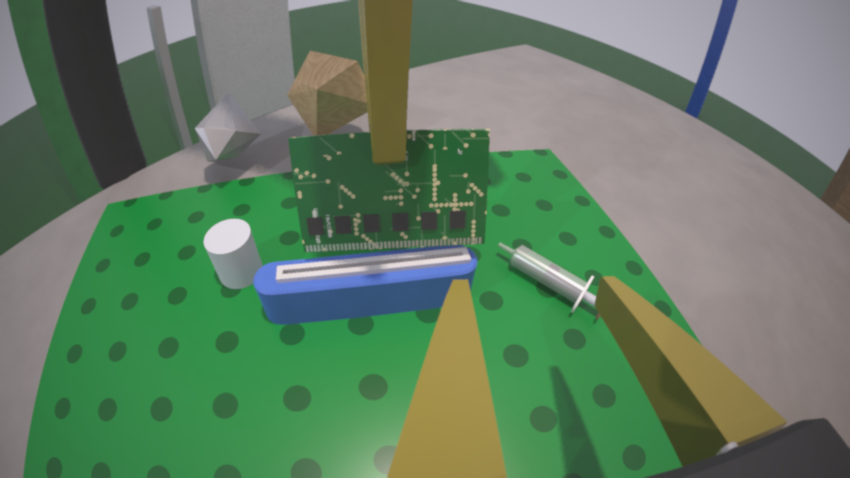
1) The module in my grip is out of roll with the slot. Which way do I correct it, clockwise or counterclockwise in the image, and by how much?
Counterclockwise, by 7°.

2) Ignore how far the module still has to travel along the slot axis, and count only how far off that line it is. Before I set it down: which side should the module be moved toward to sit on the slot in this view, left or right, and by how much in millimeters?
Left, 11 millimeters

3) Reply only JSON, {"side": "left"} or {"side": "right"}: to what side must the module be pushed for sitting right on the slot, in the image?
{"side": "left"}

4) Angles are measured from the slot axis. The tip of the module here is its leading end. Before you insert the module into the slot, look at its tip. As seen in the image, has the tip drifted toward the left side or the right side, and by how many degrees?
The right side, 2 degrees

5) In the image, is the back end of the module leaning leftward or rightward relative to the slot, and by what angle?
Leftward, 2°

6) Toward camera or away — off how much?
5 mm away from the camera.

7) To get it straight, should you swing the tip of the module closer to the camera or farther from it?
farther

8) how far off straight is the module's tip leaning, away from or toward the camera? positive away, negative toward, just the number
-18°

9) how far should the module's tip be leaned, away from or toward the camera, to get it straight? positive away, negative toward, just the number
+18°

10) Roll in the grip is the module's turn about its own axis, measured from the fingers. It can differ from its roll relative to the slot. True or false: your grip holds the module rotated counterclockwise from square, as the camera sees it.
False

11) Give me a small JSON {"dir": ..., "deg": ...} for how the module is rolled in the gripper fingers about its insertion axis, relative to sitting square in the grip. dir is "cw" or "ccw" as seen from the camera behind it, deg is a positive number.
{"dir": "cw", "deg": 7}

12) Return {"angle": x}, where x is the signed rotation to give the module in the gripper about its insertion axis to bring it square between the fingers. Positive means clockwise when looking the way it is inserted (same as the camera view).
{"angle": -7}
